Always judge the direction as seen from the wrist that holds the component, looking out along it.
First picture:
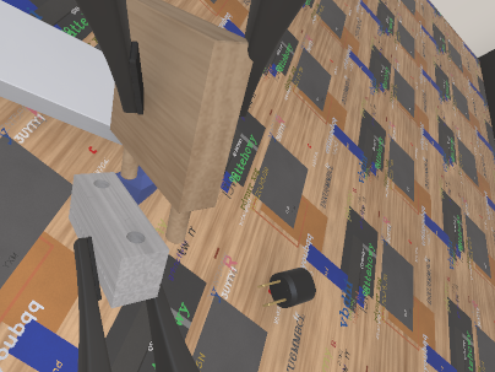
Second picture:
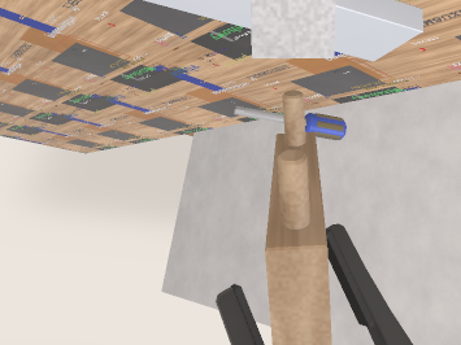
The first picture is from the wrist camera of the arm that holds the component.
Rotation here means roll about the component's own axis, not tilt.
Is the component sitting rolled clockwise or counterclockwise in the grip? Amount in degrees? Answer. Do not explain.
Counterclockwise, 30 deg
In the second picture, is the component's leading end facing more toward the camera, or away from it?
Toward
